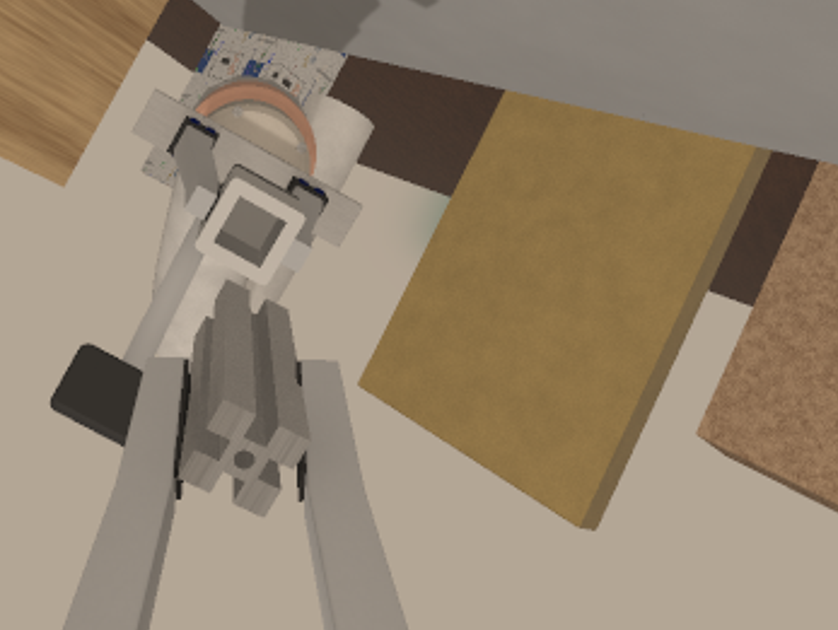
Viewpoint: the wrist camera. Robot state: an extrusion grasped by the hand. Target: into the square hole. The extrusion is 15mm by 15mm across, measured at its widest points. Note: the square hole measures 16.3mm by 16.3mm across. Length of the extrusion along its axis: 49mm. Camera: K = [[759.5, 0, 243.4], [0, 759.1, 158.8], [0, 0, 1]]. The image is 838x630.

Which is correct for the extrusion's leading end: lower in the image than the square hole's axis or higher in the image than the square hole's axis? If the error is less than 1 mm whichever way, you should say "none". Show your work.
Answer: Tip at (241, 323), square hole at (249, 232)
Gap along the axis ≈ 65.3 mm
Pushed straight in, it lands at (242, 245)
Its miss has a component of 12.8 px toward the bottom of the picture
Scale that way ≈ 3.24 px/mm
Offset = 12.8 / 3.24 = 4.0 mm
Final answer: Lower
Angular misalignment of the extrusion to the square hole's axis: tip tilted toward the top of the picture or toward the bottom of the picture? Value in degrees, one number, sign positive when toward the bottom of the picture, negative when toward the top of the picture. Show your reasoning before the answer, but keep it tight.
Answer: Tip at (241, 323)
30 mm back along its center line: (242, 394)
If it were straight, that would be at (239, 384)
The difference has a component of 10.3 px toward the bottom of the picture
At about 5.33 px/mm, that's 10.3 / 5.33 = 1.9 mm
Its rear end leans asin(1.9 / 30) = 4° that way, so its tip points toward the top of the picture
Final answer: -4
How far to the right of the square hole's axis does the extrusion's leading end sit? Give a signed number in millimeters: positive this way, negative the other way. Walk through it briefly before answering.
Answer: Tip at (241, 323), square hole at (249, 232)
Gap along the axis ≈ 65.3 mm
Pushed straight in, it lands at (242, 245)
Its miss has a component of 7.1 px left
Scale that way ≈ 3.33 px/mm
Offset = 7.1 / 3.33 = 2.1 mm
Final answer: -2.1
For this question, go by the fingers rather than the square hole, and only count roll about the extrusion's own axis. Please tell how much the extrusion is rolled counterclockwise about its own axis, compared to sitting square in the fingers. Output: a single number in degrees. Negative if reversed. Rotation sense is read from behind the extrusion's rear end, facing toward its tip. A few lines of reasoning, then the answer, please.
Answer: Across its tip, its midline runs from (210, 308) to (271, 338)
Square in the fingers, that would run from (206, 322) to (275, 323)
So it's rolled about 27° clockwise
Final answer: -27
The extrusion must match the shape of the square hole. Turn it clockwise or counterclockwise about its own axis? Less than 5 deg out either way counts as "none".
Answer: none
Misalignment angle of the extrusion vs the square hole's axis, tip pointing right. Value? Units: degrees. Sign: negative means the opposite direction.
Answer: -1
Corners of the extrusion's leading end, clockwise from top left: (226, 278), (288, 309), (255, 366), (194, 336)
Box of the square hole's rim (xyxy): [213, 195, 287, 268]
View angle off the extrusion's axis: 24 deg
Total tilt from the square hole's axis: 4 deg
